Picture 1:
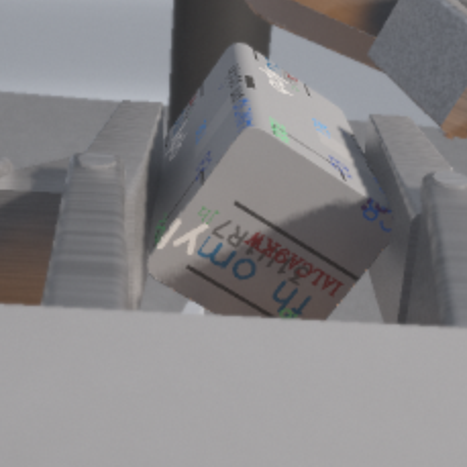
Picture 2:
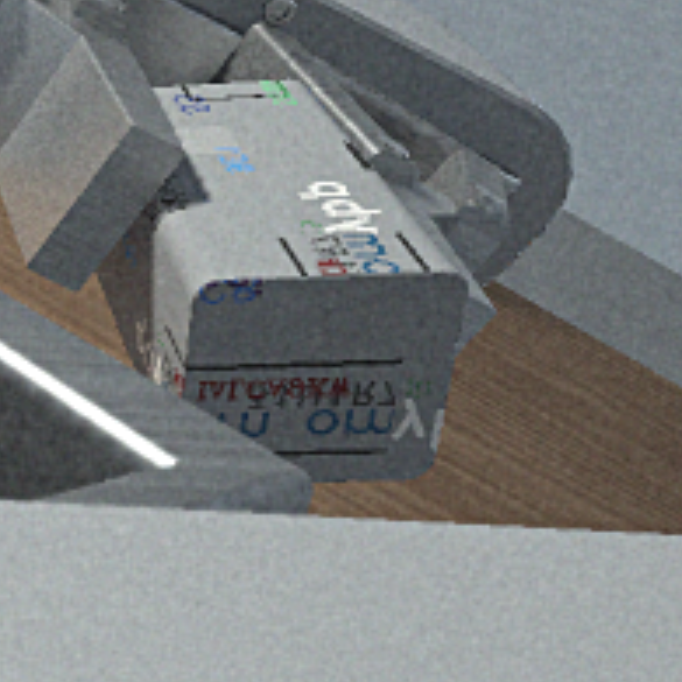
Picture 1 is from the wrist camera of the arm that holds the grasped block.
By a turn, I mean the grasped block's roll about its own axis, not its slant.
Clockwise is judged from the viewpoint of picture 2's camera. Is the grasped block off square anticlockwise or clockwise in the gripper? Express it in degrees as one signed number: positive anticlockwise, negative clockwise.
+32
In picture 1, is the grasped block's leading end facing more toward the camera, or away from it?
Away
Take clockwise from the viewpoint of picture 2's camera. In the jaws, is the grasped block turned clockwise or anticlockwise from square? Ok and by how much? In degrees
32° anticlockwise
